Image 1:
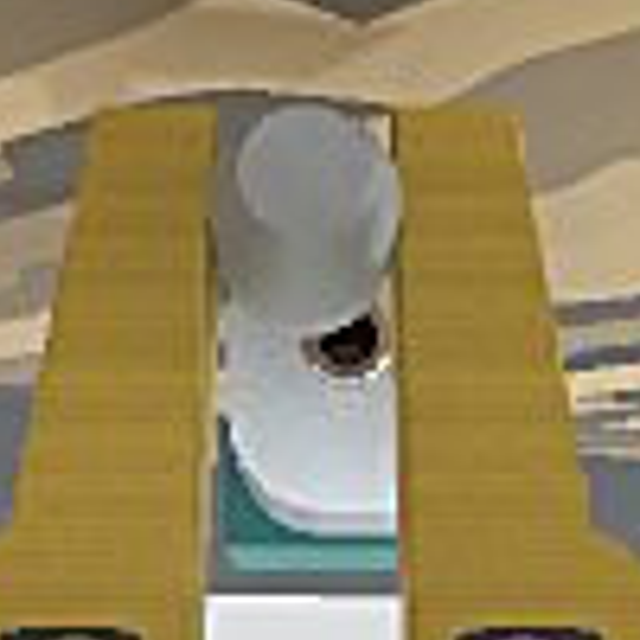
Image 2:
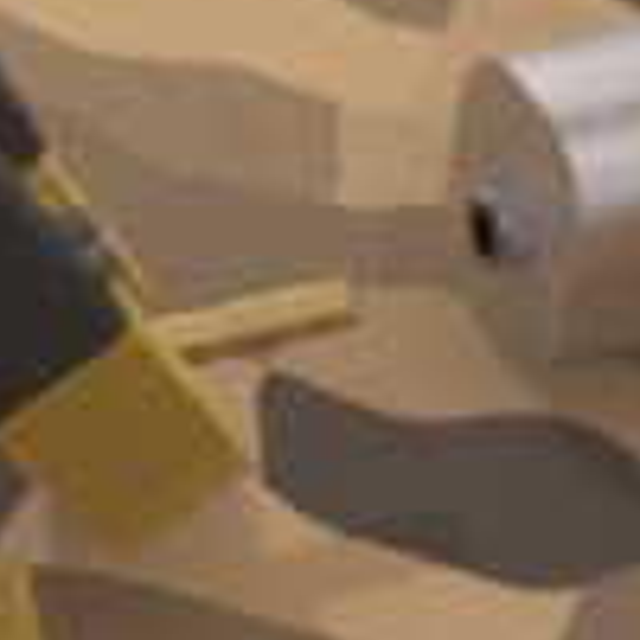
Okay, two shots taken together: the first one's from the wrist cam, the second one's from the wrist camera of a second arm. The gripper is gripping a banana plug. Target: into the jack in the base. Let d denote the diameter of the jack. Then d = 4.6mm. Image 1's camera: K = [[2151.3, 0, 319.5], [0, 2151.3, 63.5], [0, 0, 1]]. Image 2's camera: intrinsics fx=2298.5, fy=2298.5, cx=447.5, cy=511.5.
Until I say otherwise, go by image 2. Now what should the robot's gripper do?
Shift the banana plug 2.7 mm toward the top of the picture and 1.9 mm to the far side. Then guide it straight in.
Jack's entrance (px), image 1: (348, 336)
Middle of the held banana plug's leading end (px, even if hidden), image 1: (304, 298)
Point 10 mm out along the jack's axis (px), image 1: (350, 314)
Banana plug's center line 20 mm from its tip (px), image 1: (304, 244)
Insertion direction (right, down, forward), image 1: [0.00, 0.28, 0.96]
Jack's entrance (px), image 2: (484, 233)
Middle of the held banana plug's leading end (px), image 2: (351, 301)
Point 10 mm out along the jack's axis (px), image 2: (372, 261)
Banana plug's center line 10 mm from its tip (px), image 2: (231, 330)
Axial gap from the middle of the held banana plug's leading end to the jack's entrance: 13.3 mm
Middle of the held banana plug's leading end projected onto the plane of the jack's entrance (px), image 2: (502, 263)
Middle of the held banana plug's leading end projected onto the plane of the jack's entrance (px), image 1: (304, 330)
